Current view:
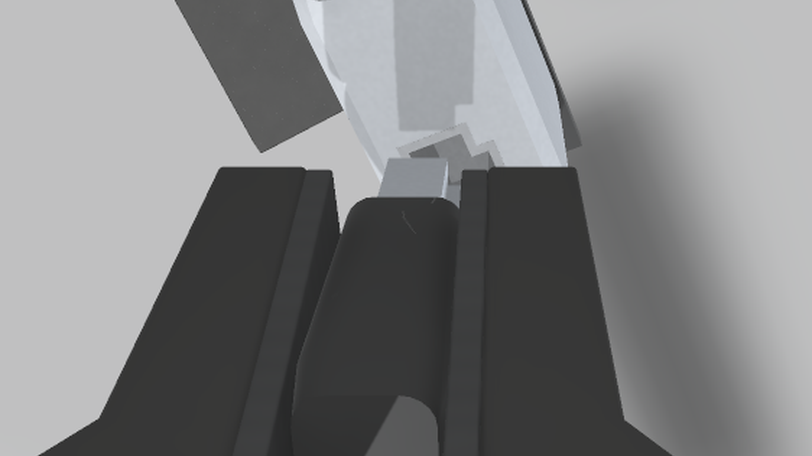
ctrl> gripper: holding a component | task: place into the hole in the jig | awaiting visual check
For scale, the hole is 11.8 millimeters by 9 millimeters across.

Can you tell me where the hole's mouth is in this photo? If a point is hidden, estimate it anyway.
(454, 184)
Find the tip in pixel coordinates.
(420, 204)
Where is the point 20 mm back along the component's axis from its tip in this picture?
(403, 287)
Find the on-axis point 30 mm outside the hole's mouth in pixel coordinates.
(443, 314)
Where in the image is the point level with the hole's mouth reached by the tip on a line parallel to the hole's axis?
(424, 174)
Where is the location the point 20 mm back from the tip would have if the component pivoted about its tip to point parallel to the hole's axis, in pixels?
(407, 294)
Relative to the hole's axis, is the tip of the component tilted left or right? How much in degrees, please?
1° right
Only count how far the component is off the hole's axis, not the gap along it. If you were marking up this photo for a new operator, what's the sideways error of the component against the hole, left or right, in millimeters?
Left, 3.7 mm
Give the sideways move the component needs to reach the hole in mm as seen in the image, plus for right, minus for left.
+3.7 mm
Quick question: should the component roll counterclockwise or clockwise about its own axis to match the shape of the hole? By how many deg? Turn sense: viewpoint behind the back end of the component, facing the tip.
22° counterclockwise
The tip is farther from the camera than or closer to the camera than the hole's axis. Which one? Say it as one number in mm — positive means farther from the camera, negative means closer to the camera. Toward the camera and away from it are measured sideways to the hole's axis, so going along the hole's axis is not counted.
-1.0
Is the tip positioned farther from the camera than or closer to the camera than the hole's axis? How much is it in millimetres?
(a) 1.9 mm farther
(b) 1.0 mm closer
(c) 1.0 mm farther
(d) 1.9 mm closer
b
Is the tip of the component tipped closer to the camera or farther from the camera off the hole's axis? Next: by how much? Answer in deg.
2° farther
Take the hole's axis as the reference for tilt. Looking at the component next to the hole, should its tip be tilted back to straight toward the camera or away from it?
Its tip should be tilted back toward the camera.
